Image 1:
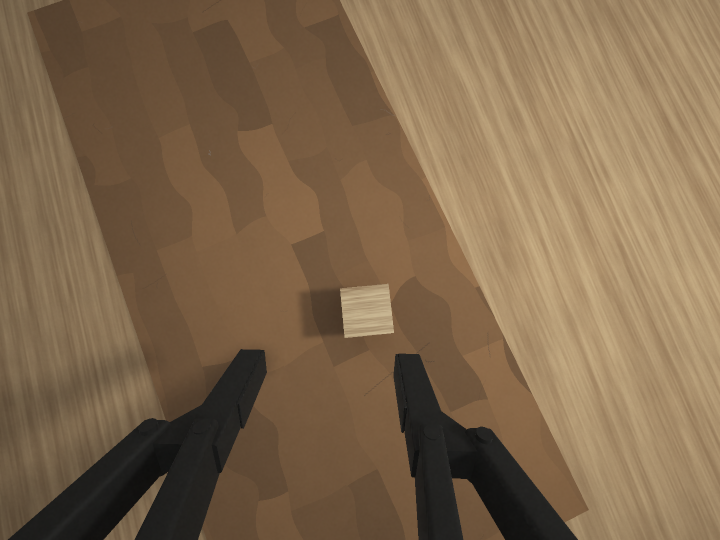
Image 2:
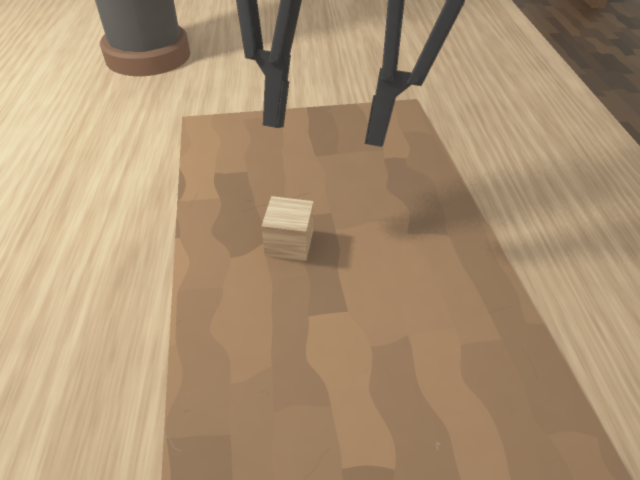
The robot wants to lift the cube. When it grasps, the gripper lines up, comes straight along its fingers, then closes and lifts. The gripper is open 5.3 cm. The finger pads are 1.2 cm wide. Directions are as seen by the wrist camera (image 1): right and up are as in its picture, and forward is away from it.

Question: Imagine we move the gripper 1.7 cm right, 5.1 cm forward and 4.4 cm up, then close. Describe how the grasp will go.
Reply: The fingers miss it, and close on air.
